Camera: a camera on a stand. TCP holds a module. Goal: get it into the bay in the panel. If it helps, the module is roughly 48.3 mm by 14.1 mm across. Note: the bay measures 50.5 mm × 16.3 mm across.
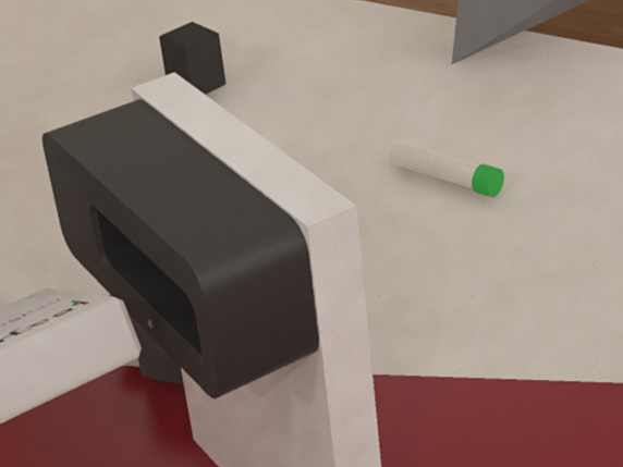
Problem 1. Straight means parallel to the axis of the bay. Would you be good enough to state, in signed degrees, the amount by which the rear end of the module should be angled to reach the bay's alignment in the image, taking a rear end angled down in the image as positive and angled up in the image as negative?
-2°

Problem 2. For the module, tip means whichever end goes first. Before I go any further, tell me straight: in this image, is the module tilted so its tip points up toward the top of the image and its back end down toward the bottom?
Yes

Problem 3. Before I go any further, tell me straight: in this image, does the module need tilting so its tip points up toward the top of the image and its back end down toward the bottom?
No

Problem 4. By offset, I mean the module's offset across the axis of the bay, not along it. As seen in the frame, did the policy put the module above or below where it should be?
Below

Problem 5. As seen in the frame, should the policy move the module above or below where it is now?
Above

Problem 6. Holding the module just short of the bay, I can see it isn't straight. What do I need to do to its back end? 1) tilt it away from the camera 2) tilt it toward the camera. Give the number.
1

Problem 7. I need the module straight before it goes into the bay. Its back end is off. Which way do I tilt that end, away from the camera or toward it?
Away from the camera.

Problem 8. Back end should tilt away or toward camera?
away
